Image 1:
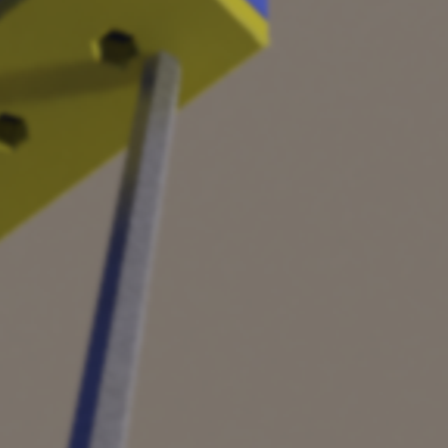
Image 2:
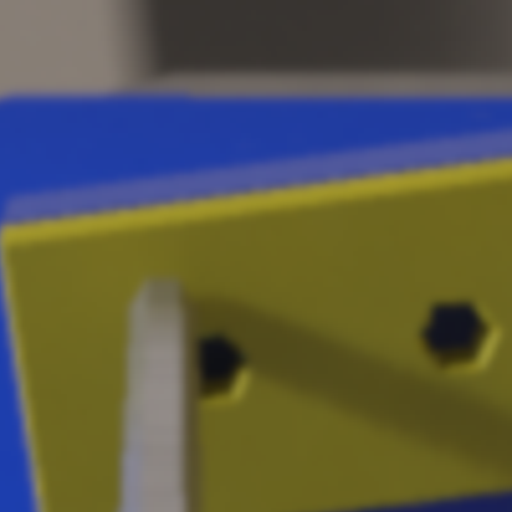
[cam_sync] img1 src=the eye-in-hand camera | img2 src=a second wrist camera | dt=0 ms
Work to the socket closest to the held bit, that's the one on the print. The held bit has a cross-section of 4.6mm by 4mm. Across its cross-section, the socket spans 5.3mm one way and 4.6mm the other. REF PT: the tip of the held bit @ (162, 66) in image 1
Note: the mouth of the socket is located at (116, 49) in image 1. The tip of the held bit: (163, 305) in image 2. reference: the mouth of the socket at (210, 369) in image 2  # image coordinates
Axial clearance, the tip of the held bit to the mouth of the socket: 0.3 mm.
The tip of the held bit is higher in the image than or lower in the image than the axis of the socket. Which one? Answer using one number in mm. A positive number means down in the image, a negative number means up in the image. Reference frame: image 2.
-4.8
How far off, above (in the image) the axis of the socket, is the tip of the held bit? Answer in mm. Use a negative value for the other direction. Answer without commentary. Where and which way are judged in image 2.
4.8
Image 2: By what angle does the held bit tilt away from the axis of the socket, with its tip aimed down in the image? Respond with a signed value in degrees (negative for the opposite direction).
-6
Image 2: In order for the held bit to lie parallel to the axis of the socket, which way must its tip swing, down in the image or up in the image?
down
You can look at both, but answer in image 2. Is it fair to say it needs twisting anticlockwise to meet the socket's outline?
Yes
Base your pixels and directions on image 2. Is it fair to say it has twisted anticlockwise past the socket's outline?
No
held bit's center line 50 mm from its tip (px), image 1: (109, 375)
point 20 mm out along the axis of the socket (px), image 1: (104, 160)
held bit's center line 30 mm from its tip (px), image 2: (162, 476)
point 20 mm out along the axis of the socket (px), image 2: (217, 451)
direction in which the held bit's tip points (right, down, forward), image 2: [0.00, -0.31, 0.95]
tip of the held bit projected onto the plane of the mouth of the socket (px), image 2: (163, 304)
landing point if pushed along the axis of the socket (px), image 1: (163, 65)
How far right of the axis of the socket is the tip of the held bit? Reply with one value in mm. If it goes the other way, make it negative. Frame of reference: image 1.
5.6
